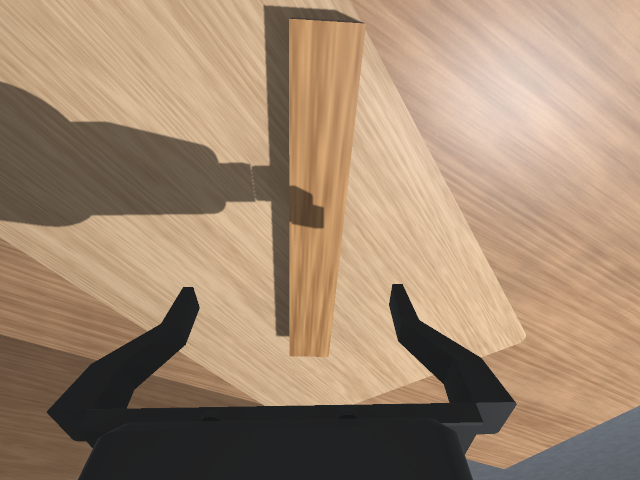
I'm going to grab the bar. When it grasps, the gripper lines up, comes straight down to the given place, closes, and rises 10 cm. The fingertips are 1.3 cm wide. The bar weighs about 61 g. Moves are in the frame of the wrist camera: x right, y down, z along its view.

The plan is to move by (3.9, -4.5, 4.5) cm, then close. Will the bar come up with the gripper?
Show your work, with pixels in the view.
Open fingertips: (298, 201) and (443, 199)
Their height above the table: 0.4 cm
Way in: a finger hits the bar at (297, 223).
Answer: No

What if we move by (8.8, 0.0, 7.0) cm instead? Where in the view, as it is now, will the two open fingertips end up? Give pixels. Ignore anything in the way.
(379, 278) and (507, 276)

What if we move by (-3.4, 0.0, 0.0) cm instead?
(113, 297) and (307, 295)

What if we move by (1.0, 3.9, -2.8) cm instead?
(194, 430) and (438, 426)

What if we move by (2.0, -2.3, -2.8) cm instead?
(225, 242) and (468, 239)

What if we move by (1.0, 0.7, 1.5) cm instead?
(231, 308) and (405, 305)

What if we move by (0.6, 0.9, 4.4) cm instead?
(237, 300) and (384, 298)

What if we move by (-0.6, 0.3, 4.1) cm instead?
(214, 290) and (363, 288)

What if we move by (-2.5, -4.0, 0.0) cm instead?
(136, 199) and (330, 197)
